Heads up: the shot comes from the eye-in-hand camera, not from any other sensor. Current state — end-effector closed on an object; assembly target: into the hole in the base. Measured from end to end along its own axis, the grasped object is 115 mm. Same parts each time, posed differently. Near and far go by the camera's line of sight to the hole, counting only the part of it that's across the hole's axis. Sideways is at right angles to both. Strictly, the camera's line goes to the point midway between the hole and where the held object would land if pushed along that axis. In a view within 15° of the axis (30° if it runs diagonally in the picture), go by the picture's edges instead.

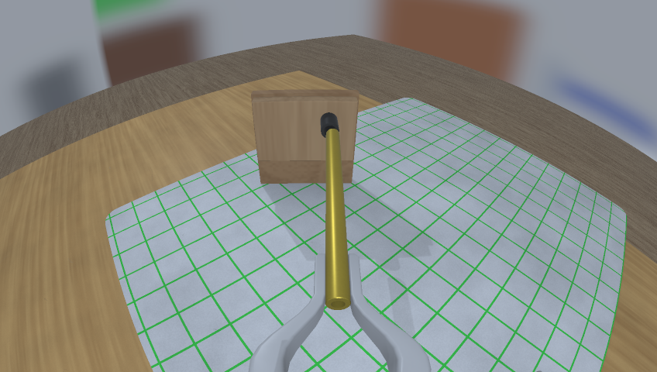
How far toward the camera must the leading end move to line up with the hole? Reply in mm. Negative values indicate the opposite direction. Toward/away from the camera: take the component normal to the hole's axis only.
-3
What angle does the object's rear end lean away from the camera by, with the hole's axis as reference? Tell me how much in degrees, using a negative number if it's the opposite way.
-1

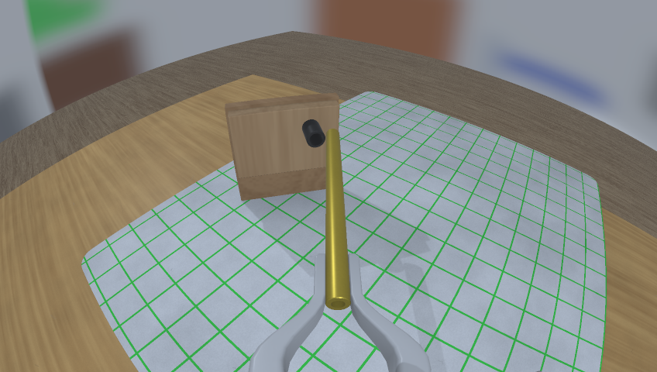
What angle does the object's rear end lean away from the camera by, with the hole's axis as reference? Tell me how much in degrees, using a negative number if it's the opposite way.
-7
